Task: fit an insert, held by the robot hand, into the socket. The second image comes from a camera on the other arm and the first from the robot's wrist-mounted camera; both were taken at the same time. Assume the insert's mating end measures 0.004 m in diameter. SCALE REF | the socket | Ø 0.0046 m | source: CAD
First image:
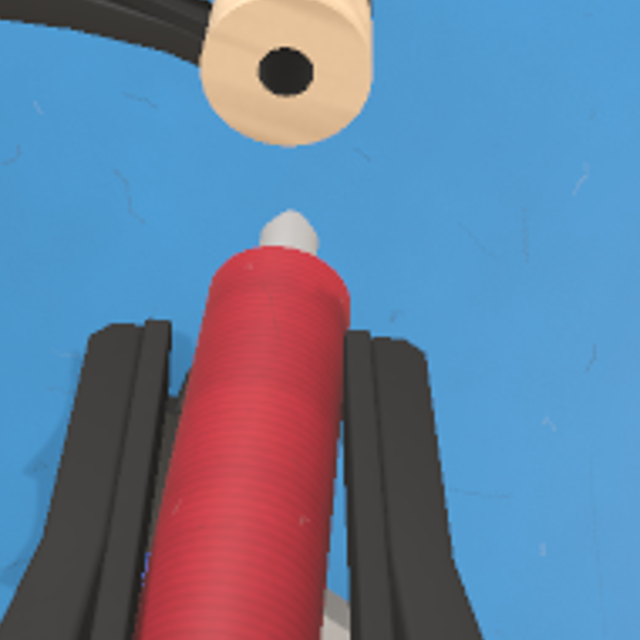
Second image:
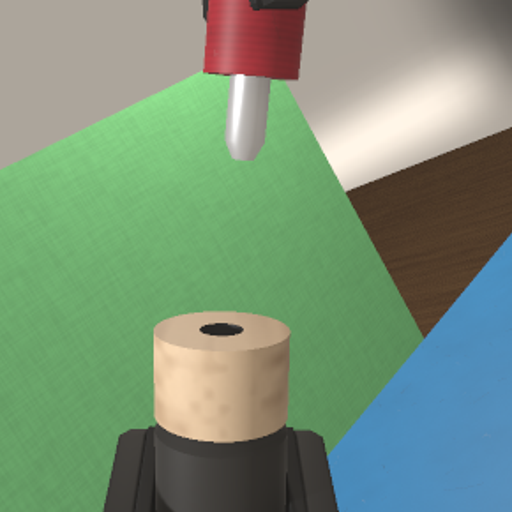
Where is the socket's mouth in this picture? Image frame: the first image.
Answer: (285, 72)
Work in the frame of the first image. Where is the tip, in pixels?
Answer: (291, 223)
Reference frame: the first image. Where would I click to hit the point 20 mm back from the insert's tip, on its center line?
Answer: (257, 444)
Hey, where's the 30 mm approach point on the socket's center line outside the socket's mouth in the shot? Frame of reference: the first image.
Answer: (260, 309)
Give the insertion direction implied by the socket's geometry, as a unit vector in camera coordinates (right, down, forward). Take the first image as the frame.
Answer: [0.08, -0.41, 0.91]
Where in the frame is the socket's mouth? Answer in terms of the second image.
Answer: (221, 329)
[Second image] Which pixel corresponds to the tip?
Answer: (243, 159)
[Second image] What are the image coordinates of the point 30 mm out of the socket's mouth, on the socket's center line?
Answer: (223, 22)
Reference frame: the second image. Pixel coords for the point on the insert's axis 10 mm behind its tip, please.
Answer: (252, 56)
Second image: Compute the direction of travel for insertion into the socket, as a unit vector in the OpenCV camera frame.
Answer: [0.00, 0.98, 0.20]
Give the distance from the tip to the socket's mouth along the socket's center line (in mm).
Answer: 17
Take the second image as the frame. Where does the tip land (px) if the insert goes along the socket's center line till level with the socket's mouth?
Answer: (241, 323)
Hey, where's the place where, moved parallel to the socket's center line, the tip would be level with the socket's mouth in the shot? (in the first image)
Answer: (301, 100)
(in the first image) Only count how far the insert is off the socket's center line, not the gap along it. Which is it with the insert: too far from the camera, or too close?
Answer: Too far from the camera, 3 mm.
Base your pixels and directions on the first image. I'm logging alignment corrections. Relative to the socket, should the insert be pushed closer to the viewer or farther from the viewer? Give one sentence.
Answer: It should be pushed closer to the viewer.
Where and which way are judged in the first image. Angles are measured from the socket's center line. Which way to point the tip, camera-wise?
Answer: Away from the camera.
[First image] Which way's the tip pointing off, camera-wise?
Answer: Toward the camera.
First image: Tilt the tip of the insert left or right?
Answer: Left
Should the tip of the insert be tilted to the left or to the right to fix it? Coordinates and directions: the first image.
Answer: The tip should be tilted to the left.
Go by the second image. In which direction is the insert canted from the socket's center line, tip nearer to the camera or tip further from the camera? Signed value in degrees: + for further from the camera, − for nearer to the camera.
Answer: 1.6
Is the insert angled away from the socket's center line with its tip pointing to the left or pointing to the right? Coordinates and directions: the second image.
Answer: Left
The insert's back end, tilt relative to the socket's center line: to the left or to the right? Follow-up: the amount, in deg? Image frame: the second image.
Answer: 4.6° right
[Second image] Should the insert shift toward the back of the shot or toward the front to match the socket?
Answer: Toward the front
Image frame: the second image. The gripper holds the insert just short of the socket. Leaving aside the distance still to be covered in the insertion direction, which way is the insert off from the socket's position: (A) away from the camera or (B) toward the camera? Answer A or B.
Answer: A
